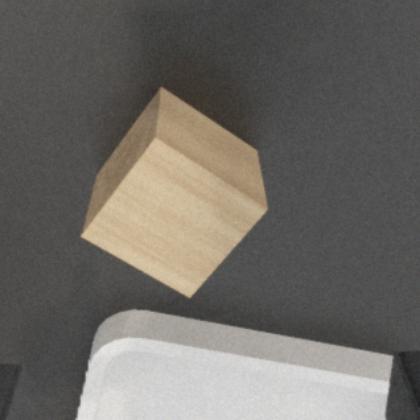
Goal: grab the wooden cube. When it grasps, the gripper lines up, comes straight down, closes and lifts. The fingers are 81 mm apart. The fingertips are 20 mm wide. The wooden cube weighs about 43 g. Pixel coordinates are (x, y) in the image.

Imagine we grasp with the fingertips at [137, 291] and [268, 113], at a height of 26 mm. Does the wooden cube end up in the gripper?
Yes
